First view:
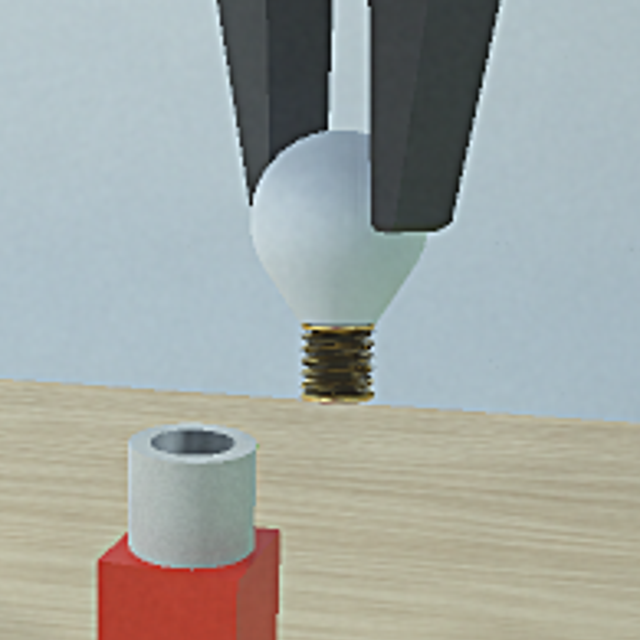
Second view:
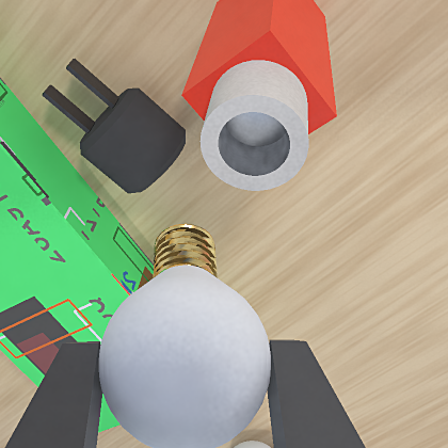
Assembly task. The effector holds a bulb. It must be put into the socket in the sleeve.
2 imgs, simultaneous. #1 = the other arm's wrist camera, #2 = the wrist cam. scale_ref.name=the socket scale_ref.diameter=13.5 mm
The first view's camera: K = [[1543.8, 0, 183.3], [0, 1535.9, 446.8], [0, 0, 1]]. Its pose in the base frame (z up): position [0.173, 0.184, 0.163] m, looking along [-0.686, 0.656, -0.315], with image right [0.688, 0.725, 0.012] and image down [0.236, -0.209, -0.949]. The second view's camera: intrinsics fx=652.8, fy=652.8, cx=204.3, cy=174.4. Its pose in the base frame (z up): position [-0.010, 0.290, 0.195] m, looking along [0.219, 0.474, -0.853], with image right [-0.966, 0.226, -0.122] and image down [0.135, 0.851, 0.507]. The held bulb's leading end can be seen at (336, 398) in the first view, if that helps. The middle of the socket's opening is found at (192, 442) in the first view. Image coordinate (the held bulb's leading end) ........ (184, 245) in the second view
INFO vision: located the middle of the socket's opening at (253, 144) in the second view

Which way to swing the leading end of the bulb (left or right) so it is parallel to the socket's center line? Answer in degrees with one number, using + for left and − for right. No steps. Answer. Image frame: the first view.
1.3

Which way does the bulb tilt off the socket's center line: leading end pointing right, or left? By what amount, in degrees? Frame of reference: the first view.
right, 1.3 deg

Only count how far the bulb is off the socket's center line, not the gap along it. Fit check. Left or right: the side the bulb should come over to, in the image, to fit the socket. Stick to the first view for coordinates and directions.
Left

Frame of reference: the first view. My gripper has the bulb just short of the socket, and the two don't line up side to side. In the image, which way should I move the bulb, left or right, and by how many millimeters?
Left, 22 mm

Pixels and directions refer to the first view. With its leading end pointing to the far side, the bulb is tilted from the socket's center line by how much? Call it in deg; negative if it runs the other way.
-9.3

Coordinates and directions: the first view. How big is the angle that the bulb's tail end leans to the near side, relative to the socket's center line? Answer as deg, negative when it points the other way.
-9.3
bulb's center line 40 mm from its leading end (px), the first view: (340, 138)
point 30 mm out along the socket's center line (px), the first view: (195, 255)
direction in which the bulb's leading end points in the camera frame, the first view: [0.00, 0.99, 0.16]
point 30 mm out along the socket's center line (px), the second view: (242, 239)
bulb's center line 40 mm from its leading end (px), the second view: (185, 430)
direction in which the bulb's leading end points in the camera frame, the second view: [-0.03, -0.57, 0.82]
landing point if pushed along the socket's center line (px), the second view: (190, 222)
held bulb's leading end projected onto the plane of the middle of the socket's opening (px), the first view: (334, 446)
